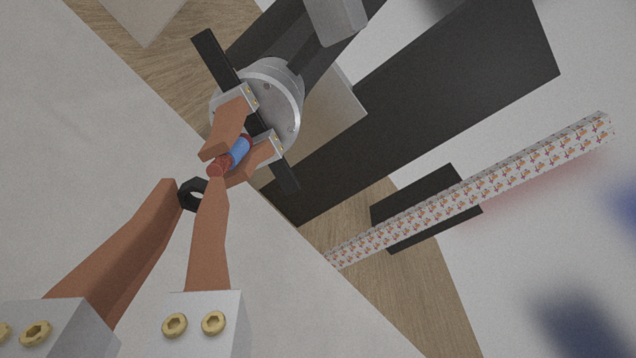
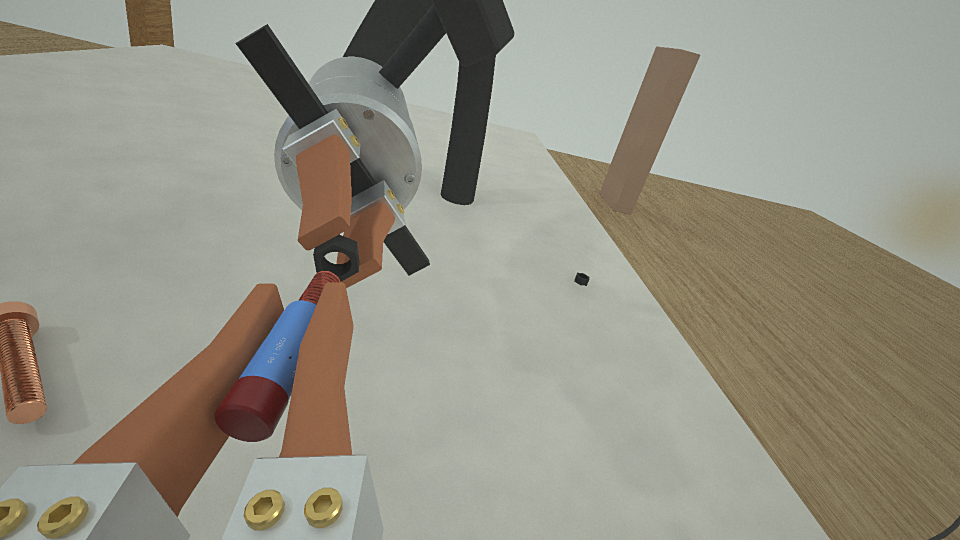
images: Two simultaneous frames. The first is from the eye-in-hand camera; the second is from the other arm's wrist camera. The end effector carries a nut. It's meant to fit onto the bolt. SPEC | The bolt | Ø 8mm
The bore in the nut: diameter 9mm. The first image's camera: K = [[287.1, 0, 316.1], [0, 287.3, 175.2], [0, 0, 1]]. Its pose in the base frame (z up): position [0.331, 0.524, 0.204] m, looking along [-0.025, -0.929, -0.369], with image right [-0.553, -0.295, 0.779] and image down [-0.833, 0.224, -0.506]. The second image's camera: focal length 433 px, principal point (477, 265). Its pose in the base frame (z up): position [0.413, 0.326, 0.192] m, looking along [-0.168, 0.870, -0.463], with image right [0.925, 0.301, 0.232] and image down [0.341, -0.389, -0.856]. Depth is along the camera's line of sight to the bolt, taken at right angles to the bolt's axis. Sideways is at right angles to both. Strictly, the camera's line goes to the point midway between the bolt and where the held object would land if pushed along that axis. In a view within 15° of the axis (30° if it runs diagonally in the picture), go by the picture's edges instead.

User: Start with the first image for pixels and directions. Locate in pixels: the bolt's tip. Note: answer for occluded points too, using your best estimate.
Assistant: (214, 172)
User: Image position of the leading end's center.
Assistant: (200, 189)
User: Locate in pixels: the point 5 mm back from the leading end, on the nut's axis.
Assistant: (197, 197)
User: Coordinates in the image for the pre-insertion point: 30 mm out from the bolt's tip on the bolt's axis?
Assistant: (181, 204)
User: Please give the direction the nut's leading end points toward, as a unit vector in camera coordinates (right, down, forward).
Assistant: [-0.06, -0.59, 0.81]
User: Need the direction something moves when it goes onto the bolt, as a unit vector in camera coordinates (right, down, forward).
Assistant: [0.05, -0.39, 0.92]
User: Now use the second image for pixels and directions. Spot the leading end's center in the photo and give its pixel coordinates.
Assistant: (336, 264)
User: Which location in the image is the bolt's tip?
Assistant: (327, 281)
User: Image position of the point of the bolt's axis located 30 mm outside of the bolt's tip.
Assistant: (357, 230)
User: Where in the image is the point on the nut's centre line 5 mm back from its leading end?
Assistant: (337, 255)
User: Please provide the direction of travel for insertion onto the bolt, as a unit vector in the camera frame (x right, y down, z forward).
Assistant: [-0.06, 0.56, -0.83]
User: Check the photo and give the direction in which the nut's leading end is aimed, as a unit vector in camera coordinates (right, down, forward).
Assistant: [0.20, 0.55, -0.81]
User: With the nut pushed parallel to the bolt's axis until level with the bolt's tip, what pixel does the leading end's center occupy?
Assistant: (322, 288)
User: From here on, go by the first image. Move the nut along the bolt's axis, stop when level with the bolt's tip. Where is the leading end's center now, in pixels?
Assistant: (212, 177)
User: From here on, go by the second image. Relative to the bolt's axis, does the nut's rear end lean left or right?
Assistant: left
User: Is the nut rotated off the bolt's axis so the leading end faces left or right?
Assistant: right
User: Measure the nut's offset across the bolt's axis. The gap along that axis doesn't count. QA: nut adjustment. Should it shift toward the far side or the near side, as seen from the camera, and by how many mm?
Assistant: Near side, 3.1 mm
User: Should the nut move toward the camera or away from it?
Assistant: toward
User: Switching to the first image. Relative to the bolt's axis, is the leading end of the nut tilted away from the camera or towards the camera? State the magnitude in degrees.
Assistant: 5° towards
